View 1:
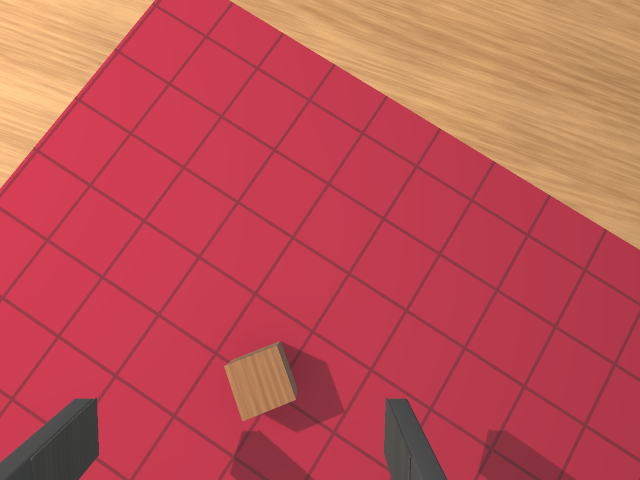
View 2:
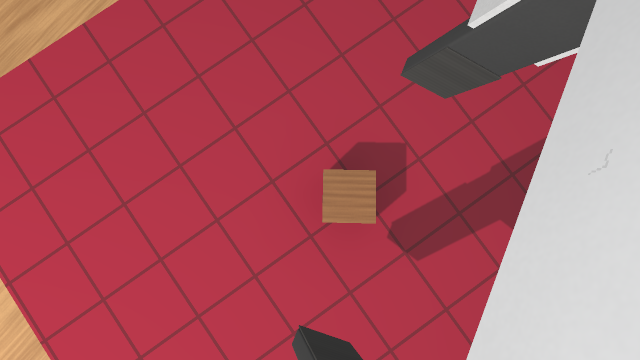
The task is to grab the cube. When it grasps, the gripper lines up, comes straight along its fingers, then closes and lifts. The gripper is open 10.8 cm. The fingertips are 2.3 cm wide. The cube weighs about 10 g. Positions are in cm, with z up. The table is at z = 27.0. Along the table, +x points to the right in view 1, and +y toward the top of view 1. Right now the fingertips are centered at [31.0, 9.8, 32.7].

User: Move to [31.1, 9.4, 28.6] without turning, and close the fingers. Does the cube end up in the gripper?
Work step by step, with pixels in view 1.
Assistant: Open fingertips: [143, 411] and [369, 411]
Their height above the table: 1.6 cm
Way in: clear.
The fingers overlap it by 1.0 cm from their tips.
Width at the pads: 2.8 cm
Once gripped, the pads press on it about 10° from head-on.
Weight: about 10 g
Center of mass: [262, 377]
The pads can hold that.
Answer: Yes

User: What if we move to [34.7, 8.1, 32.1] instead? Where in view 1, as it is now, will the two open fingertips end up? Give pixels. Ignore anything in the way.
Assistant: [200, 467] and [476, 465]

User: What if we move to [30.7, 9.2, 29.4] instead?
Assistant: [128, 420] and [365, 419]

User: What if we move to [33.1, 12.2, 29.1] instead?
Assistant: [187, 350] and [413, 351]

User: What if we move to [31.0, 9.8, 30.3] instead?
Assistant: [126, 409] and [374, 409]
